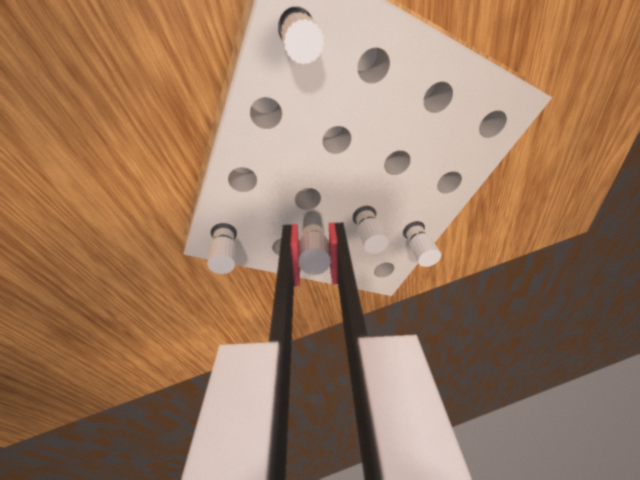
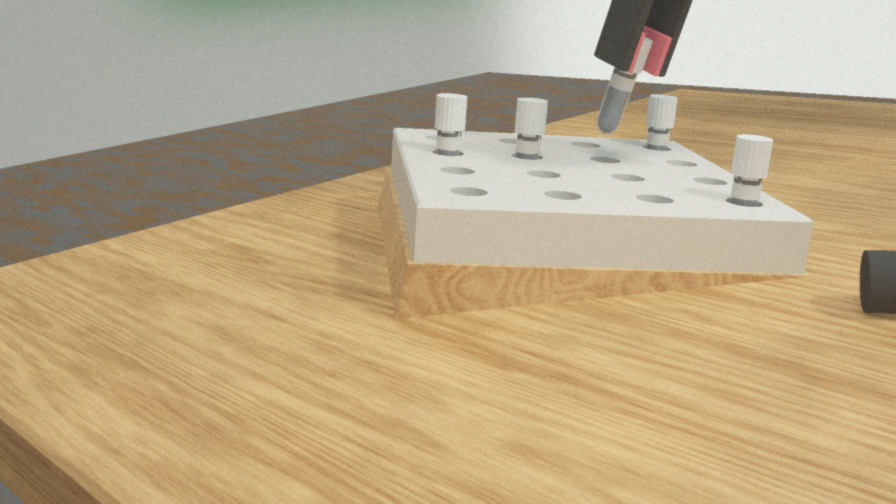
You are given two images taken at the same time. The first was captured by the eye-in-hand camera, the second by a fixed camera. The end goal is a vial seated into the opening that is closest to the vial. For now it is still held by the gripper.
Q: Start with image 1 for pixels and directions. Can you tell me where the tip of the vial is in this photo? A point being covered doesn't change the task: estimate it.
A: (312, 214)
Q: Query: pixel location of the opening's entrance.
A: (307, 199)
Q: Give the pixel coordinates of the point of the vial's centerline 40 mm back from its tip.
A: (314, 259)
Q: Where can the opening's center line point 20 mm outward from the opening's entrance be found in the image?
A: (313, 223)
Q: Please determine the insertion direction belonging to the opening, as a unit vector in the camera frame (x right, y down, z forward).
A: [-0.15, -0.64, 0.75]
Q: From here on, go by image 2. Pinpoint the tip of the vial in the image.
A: (604, 133)
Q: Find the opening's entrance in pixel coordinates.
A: (605, 159)
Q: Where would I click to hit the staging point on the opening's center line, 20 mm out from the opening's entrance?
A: (610, 112)
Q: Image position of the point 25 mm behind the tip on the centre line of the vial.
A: (623, 77)
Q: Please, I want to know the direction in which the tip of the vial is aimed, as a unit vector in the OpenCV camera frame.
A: [-0.26, 0.88, 0.38]
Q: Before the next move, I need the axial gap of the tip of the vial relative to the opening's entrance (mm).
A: 10.9 mm
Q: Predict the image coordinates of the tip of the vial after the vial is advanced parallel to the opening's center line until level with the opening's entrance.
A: (601, 159)
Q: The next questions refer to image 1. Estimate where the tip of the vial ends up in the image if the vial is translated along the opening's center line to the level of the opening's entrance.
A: (309, 202)
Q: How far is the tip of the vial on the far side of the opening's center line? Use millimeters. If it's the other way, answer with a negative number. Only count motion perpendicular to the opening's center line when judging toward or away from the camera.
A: +1.9
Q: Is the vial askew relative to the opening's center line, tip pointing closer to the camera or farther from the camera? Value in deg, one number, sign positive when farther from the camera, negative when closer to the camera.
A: +12
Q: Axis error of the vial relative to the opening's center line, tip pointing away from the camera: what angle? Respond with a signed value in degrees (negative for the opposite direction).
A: +12
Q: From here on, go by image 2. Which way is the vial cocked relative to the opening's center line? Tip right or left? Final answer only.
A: left
